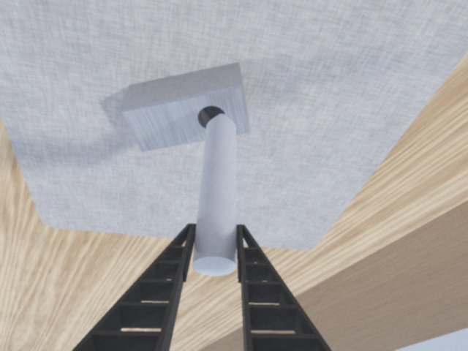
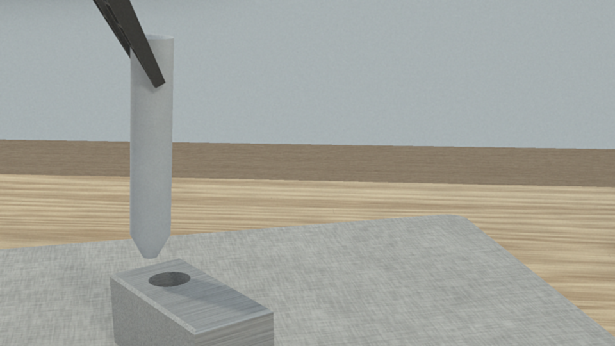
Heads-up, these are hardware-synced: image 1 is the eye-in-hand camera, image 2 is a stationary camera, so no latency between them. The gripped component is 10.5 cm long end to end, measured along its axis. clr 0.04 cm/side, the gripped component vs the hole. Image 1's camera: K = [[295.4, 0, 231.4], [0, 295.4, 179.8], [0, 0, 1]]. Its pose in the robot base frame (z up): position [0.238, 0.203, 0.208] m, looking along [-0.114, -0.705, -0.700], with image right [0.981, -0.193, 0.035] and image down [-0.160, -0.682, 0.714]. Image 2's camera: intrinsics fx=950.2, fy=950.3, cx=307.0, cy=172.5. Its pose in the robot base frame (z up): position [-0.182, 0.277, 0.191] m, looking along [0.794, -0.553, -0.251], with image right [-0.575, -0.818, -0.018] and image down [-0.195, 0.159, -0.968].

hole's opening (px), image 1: [211, 118]
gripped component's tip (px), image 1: [221, 118]
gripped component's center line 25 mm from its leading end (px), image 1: [220, 143]
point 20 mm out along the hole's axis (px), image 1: [211, 135]
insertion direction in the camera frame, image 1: [-0.03, -0.71, 0.70]
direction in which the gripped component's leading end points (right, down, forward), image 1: [0.01, -0.75, 0.66]
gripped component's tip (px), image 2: [150, 256]
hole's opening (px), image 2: [169, 279]
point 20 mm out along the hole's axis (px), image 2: [167, 239]
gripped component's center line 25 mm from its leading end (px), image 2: [150, 206]
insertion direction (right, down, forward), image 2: [0.02, 0.97, 0.25]
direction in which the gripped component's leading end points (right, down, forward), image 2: [-0.05, 0.96, 0.26]
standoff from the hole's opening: 10 mm
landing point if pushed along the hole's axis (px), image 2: [151, 276]
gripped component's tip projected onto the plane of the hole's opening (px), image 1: [221, 109]

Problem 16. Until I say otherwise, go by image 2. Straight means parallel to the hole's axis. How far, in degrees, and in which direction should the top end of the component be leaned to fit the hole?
4° to the left

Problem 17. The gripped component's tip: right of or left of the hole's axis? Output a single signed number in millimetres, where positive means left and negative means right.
9

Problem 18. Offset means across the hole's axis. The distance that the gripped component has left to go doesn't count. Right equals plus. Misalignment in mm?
-9 mm

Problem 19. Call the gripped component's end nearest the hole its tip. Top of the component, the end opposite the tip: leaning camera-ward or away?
Camera-ward

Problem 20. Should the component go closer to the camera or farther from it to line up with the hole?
Closer

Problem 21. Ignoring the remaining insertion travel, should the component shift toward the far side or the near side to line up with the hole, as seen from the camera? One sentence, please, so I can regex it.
It should shift toward the near side.
